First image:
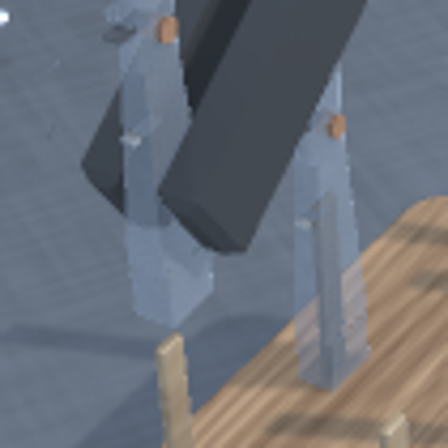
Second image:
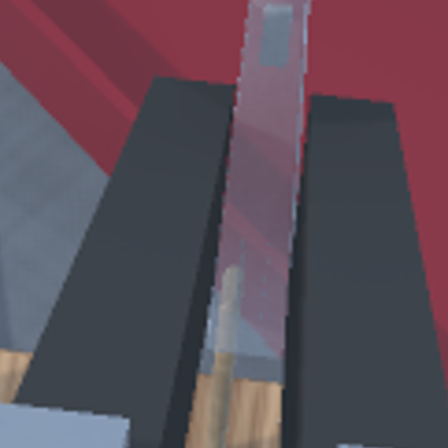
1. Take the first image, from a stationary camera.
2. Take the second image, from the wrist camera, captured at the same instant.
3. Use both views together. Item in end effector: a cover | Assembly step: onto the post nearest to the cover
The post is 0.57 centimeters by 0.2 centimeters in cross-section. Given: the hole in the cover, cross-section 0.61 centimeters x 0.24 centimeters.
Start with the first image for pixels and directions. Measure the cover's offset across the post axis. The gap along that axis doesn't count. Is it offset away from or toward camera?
Away

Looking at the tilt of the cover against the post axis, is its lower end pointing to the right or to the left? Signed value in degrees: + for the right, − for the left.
-0.2
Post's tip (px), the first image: (168, 341)
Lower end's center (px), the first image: (174, 303)
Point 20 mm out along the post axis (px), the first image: (156, 232)
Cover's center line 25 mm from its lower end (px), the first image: (161, 167)
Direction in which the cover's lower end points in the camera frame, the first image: [0.00, 0.77, 0.64]
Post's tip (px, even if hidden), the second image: (232, 285)
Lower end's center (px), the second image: (249, 310)
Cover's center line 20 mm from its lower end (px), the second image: (262, 172)
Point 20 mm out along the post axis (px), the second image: (245, 152)
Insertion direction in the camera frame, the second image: [-0.04, 0.70, 0.72]
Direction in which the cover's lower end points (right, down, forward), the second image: [-0.03, 0.71, 0.71]
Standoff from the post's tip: 3 mm
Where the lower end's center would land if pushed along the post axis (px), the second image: (247, 329)
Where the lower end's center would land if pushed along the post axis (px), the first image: (176, 319)
